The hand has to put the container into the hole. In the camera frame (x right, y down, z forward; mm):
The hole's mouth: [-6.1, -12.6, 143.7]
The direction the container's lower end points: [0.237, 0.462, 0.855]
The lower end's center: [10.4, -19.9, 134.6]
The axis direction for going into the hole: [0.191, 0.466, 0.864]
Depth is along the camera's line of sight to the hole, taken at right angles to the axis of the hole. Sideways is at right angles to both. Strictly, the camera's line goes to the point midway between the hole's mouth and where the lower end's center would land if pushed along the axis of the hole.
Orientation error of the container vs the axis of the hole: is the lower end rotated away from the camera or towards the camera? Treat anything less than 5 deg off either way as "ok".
ok

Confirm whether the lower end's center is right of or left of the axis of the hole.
right

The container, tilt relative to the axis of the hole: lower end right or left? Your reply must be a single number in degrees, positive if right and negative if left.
3
